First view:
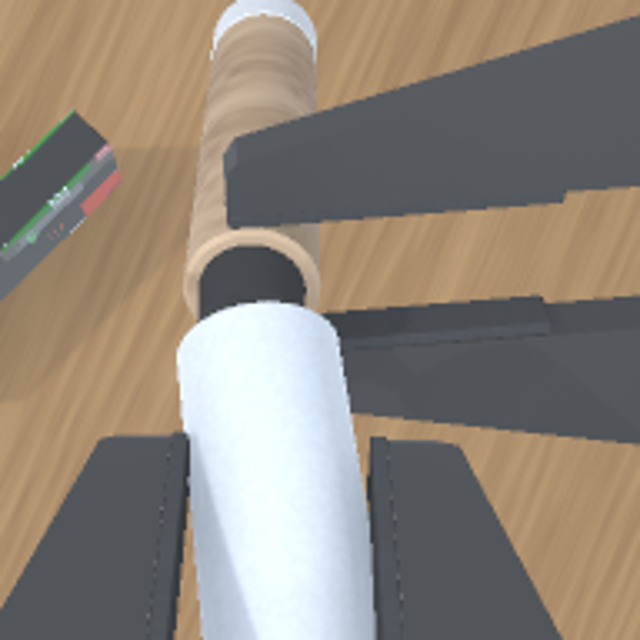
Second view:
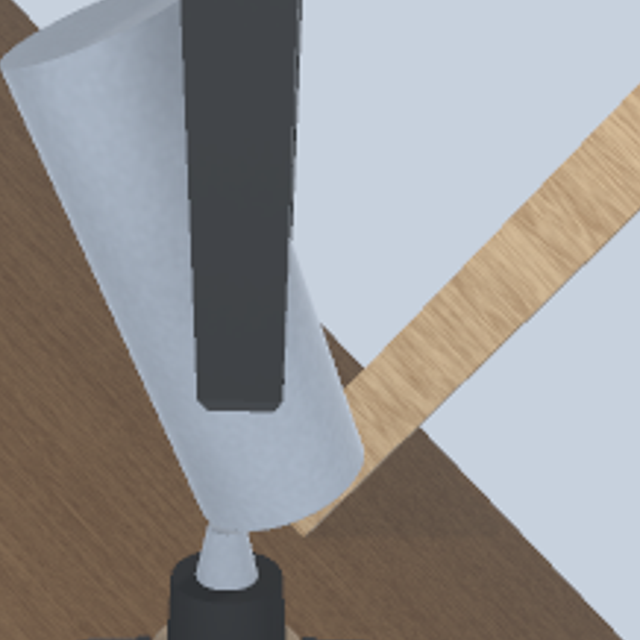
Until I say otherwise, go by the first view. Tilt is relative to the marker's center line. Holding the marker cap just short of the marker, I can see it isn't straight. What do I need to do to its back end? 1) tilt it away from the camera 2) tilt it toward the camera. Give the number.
2
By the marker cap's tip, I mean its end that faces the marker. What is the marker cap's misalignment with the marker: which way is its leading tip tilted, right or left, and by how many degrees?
Left, 8 degrees
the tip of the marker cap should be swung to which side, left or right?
right
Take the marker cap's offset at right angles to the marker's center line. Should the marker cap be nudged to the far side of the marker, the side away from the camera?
Yes
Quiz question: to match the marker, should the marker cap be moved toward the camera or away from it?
Away from it
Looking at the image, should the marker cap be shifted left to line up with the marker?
Yes
